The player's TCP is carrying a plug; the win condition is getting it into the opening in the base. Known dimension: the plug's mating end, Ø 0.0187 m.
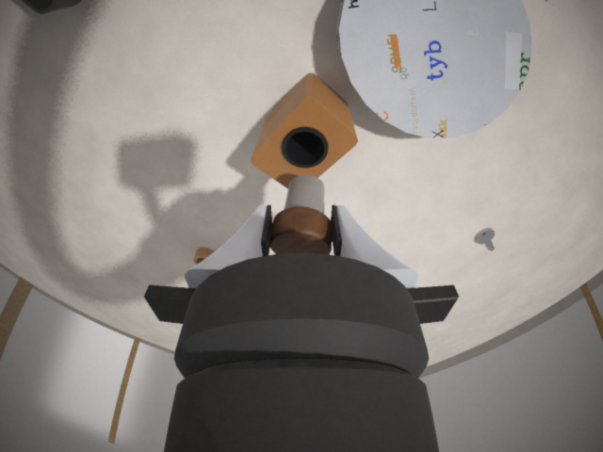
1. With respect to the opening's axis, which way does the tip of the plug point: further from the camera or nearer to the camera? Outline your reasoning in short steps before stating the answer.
If it were straight, the plug would be seen about 38° from end-on
It's seen about 46° from end-on
Its tail end leans 46 - 38 = 8° further from the camera, so its tip points nearer to the camera
Final answer: nearer
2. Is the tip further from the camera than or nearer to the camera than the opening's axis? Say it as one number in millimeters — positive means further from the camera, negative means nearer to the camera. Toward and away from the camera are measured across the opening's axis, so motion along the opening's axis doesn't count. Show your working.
Tip at (306, 187), opening at (305, 148)
Gap along the axis ≈ 13.1 mm
Pushed straight in, it lands at (307, 172)
Its miss has a component of 23.9 px further from the camera
Scale that way ≈ 1.64 px/mm
Offset = 23.9 / 1.64 = 14.6 mm
Final answer: 14.6
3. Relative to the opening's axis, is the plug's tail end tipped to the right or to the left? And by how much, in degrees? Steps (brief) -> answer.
Tip at (306, 187)
30 mm back along its center line: (301, 238)
If it were straight, that would be at (304, 232)
The difference has a component of 3.3 px to the left
At about 2.38 px/mm, that's 3.3 / 2.38 = 1.4 mm
Its tail end leans asin(1.4 / 30) = 3° that way, so its tip points to the right
Final answer: 3° left
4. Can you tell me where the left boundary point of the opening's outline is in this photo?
(285, 147)
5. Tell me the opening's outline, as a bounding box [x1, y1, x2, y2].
[285, 131, 324, 164]
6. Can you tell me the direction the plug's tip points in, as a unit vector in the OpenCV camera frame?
[0.09, -0.80, 0.59]
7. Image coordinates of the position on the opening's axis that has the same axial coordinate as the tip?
(304, 162)
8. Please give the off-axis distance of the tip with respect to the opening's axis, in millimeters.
14.7
